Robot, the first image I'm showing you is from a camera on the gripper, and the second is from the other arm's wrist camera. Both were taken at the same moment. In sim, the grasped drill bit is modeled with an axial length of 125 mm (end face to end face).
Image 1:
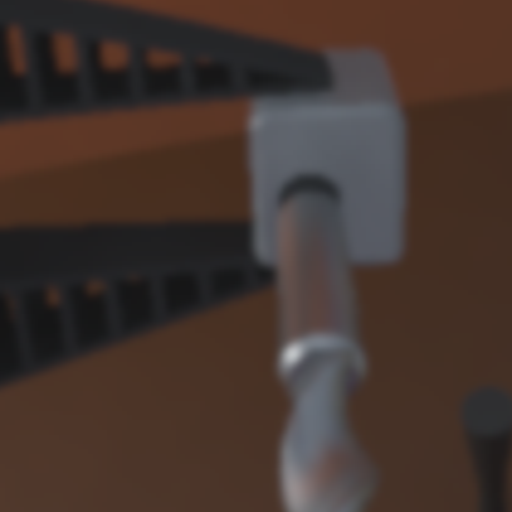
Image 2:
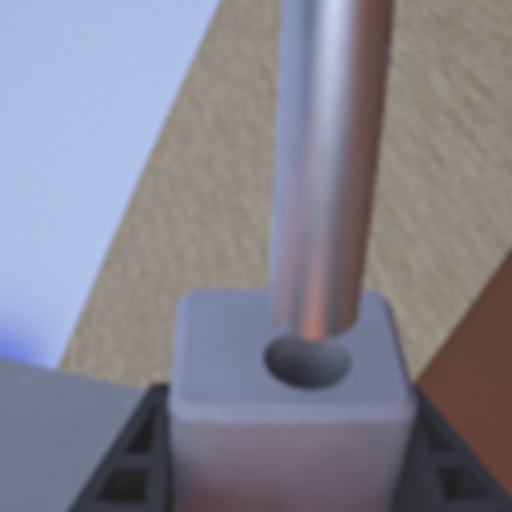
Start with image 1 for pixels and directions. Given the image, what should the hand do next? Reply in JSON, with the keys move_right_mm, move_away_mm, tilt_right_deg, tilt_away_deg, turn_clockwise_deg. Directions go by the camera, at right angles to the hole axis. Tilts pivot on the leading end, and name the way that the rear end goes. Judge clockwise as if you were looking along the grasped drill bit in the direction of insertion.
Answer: {"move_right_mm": 0.0, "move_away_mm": 0.0, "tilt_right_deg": 0, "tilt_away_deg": 0, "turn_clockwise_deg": 0}
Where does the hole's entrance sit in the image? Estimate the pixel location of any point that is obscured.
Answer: (309, 202)
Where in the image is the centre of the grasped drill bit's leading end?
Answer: (311, 219)
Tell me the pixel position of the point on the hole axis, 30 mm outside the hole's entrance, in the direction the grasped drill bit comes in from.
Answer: (315, 271)
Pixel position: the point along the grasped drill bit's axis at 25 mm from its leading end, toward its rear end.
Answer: (315, 279)
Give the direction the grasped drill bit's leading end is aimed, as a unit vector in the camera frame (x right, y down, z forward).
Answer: [0.05, -0.50, 0.86]
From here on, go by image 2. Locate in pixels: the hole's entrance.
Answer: (307, 359)
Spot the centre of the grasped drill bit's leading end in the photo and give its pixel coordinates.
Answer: (312, 317)
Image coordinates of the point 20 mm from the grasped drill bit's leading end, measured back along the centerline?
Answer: (324, 192)
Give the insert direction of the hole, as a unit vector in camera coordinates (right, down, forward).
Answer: [0.00, 0.84, 0.55]
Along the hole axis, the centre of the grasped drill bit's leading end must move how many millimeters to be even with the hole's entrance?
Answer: 8.0 mm
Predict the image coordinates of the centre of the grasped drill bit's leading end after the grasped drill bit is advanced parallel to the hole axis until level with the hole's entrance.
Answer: (307, 359)
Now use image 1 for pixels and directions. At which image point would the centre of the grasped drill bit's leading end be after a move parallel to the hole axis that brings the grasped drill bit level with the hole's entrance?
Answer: (309, 202)
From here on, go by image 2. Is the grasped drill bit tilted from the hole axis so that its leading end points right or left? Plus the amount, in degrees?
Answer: 0°
